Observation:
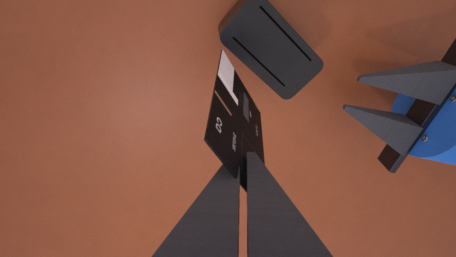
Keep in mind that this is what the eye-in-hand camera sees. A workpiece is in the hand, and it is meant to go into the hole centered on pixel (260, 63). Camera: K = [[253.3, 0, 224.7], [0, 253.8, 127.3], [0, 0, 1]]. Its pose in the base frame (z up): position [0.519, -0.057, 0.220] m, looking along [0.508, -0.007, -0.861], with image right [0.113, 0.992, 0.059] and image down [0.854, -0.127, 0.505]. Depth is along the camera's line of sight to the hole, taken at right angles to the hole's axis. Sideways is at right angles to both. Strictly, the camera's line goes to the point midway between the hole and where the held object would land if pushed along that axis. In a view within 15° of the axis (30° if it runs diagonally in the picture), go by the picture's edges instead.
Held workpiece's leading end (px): x=242, y=83
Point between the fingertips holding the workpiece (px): x=243, y=154
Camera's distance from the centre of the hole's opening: 19.2 cm
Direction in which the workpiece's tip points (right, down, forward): [0.06, -0.62, 0.79]
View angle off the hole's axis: 19 deg
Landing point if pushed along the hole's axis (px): x=239, y=74
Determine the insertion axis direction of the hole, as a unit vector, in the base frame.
[0.00, 0.00, -1.00]
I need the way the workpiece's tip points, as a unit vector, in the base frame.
[-0.12, 0.13, -0.98]
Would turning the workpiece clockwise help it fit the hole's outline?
No.
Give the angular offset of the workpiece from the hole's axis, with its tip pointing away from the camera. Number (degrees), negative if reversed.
-4
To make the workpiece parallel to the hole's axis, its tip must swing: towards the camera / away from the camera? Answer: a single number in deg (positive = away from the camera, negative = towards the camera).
4
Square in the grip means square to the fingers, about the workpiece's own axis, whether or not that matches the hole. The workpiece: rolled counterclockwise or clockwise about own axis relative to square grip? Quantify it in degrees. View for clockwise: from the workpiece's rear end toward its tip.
28 deg counterclockwise
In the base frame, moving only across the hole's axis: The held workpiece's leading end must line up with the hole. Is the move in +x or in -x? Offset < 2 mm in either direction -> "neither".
-x
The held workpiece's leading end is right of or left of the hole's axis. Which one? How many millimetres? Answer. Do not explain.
17.1 mm left
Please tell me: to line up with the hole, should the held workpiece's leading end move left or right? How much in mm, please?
17.1 mm right
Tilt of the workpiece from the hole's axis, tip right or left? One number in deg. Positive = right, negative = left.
10
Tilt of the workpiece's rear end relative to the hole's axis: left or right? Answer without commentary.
Left
